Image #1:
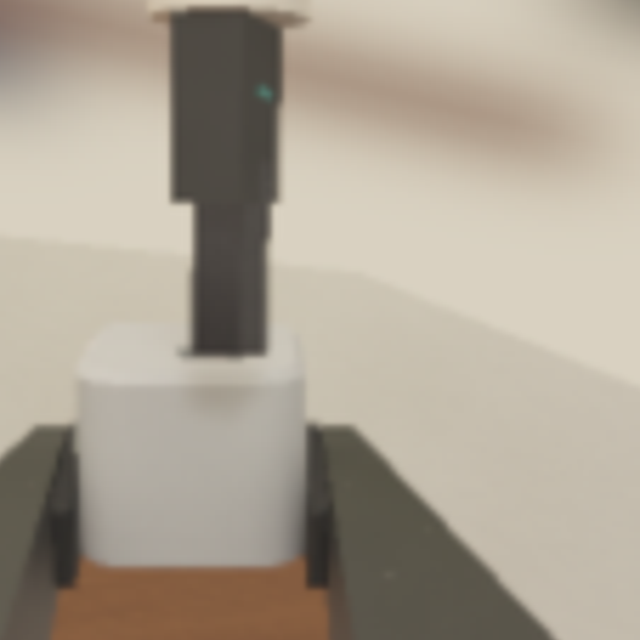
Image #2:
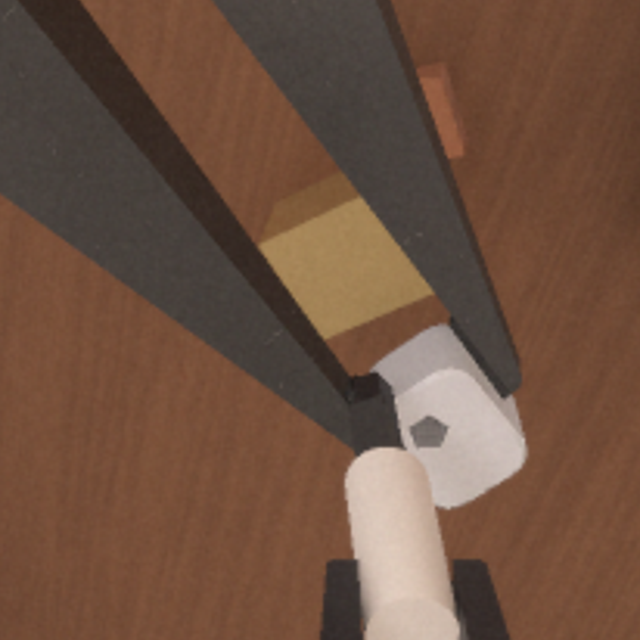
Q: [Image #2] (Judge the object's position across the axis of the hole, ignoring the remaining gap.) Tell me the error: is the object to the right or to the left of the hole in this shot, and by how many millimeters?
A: To the left, 8.0 millimeters
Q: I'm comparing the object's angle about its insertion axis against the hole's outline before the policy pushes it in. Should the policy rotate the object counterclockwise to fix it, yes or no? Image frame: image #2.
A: Yes.
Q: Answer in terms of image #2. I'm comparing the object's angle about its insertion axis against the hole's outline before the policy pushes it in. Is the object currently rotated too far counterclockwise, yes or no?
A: No.
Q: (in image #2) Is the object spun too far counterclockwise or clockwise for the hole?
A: Clockwise
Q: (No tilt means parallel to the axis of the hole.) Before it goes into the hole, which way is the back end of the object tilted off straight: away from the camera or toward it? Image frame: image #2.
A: The back end is tilted 6° away from the camera.
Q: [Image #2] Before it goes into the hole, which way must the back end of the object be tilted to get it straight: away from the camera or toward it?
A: The back end must be tilted 6° toward the camera.
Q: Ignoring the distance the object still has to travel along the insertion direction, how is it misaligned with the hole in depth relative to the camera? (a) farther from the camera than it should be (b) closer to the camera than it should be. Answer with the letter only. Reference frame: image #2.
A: b
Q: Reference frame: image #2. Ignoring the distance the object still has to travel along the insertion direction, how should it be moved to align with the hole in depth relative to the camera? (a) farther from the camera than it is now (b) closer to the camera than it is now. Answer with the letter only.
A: a
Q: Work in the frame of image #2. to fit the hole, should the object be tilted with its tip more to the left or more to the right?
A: right
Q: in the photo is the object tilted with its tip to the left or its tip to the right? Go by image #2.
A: left
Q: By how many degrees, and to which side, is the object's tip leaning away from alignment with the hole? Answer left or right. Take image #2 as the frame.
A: 3 degrees, left
